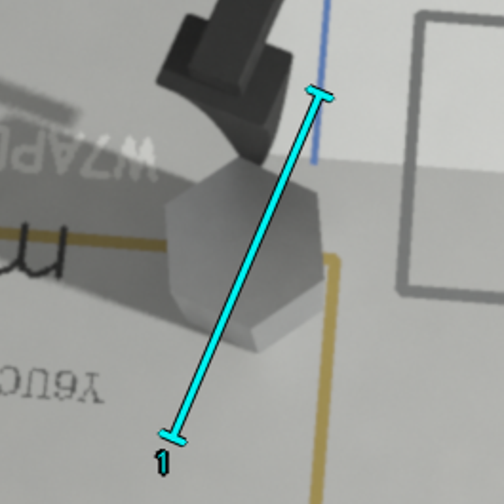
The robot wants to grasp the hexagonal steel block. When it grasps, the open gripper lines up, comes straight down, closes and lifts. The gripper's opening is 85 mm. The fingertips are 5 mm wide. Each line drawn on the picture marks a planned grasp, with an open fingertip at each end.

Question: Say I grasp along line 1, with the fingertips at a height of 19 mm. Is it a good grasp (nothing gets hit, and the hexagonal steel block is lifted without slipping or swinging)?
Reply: Yes.
